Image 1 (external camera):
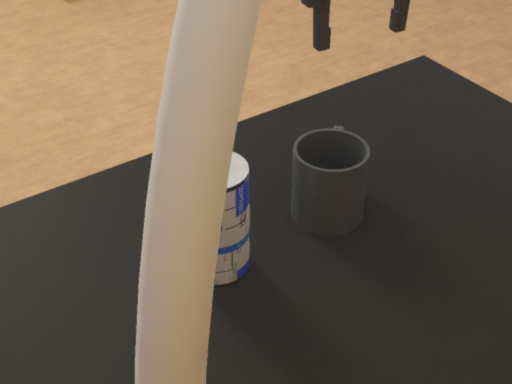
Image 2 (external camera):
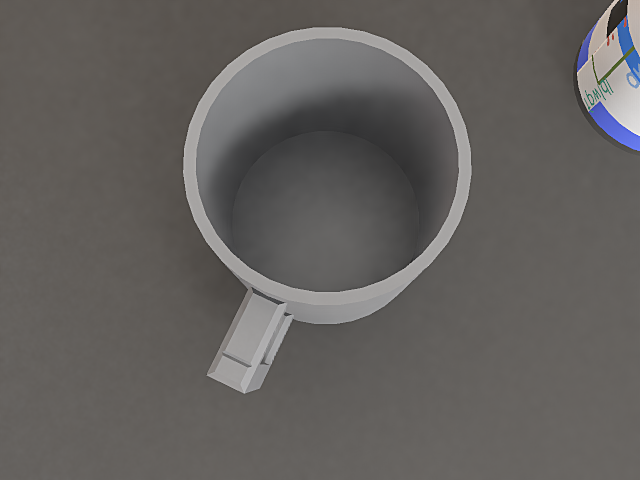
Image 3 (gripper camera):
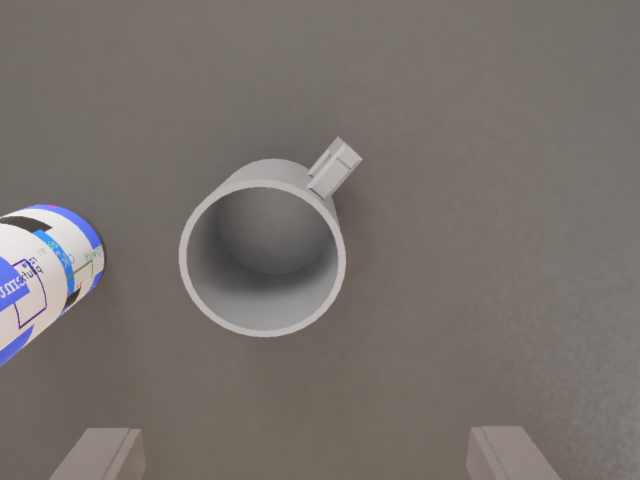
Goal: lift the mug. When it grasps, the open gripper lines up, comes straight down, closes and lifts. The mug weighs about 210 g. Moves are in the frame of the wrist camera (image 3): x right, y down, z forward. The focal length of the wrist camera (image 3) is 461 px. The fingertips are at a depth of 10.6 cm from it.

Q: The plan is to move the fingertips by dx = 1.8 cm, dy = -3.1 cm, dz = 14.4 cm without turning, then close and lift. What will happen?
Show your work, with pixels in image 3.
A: Open fingertips: (278, 269) and (415, 269)
Their height above the table: 6.1 cm
Way in: clear.
The fingers overlap it by 2.4 cm from their tips.
Width at the pads: 0.6 cm
Once gripped, the pads press on it head-on.
Weight: about 210 g
Center of mass: (277, 227), 3.6 cm horizontally from the middle of where it's gripped
The pads can hold that.
Answer: It's held firmly, and lifts cleanly.
